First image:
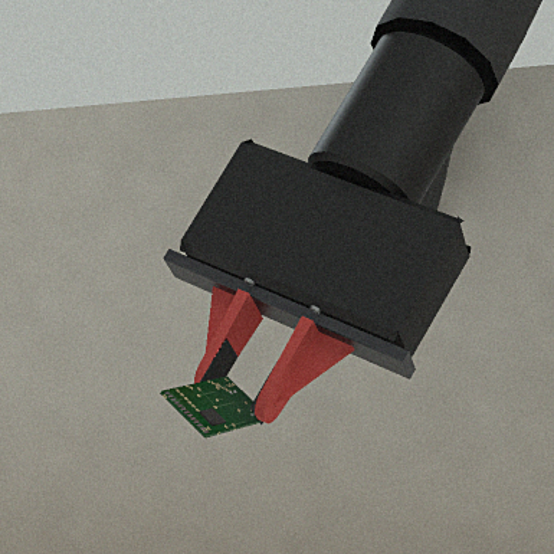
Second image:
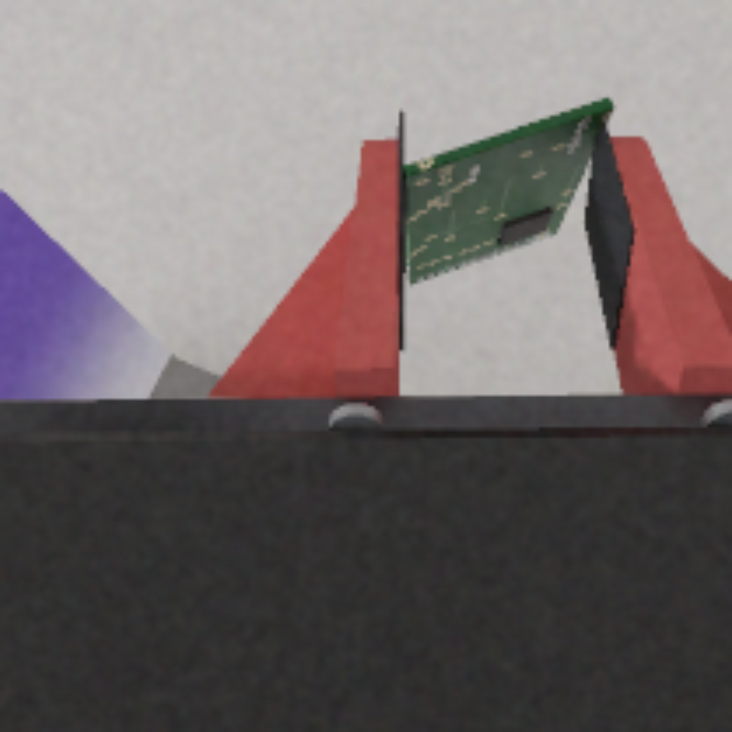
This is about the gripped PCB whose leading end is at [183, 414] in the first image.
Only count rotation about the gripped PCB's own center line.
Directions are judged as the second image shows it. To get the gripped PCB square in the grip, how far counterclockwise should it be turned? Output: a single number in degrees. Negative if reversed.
-19.1
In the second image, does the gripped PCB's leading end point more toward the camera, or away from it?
away
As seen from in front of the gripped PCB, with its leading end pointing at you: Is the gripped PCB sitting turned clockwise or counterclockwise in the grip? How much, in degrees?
19.1° clockwise
